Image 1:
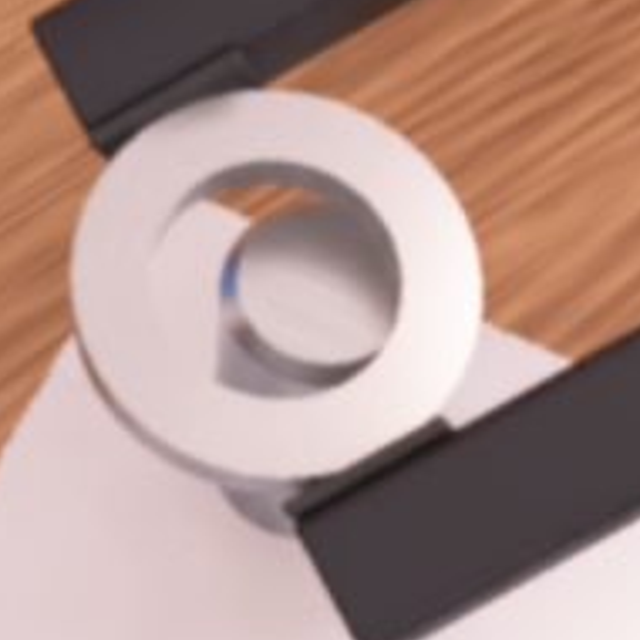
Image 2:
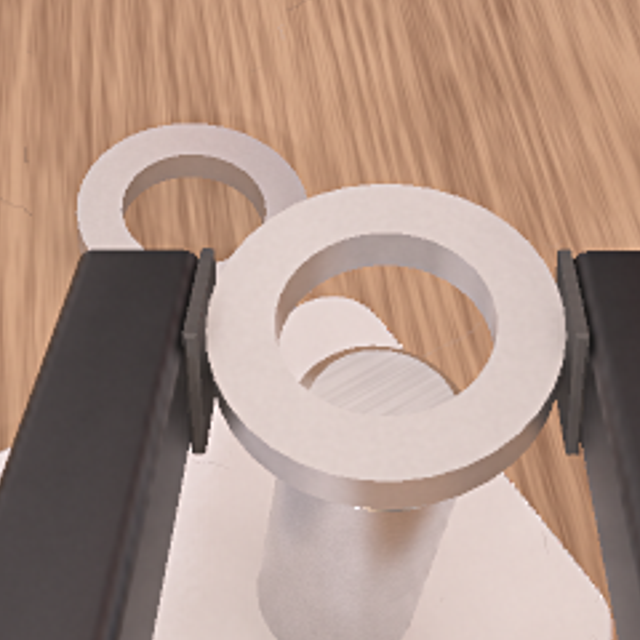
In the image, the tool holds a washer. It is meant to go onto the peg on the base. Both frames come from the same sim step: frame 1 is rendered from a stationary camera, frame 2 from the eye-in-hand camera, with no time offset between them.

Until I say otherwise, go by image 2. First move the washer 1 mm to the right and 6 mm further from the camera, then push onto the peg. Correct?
Not yet. That move goes the wrong way. Swing the washer's rear end 8 deg to the right, pivoting on its lower end. Move the washer 1 mm to the right and 6 mm nearer to the camera. Then guide it straight on.
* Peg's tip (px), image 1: (325, 283)
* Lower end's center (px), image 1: (269, 298)
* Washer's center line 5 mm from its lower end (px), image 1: (276, 278)
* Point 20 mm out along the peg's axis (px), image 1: (342, 169)
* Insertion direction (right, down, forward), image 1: [-0.02, 0.50, 0.87]
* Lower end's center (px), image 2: (385, 351)
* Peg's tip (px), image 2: (384, 416)
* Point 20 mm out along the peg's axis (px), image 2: (416, 296)
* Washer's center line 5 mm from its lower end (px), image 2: (385, 322)
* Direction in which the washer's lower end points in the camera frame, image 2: [0.00, 0.69, 0.73]
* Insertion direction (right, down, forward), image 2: [-0.14, 0.68, 0.72]
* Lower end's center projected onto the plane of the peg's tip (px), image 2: (382, 366)
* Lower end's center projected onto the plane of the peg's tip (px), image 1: (268, 312)

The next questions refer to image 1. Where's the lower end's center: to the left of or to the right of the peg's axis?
Left

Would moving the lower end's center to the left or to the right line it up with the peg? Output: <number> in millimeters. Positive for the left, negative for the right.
-5

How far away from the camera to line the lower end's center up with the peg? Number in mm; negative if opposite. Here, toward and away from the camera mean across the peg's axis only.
4

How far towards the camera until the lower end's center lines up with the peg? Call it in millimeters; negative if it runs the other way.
-4
